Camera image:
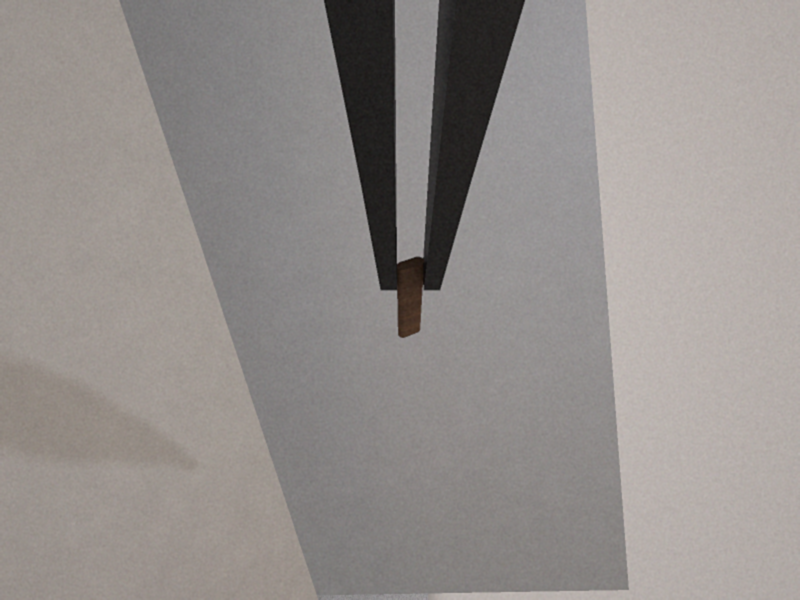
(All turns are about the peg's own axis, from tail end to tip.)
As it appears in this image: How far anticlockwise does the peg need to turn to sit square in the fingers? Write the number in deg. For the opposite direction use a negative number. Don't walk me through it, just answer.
-25

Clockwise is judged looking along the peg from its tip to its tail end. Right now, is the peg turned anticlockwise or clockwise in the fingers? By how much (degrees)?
Clockwise, 25°

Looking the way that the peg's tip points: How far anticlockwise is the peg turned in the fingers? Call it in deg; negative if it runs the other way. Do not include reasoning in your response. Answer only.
25
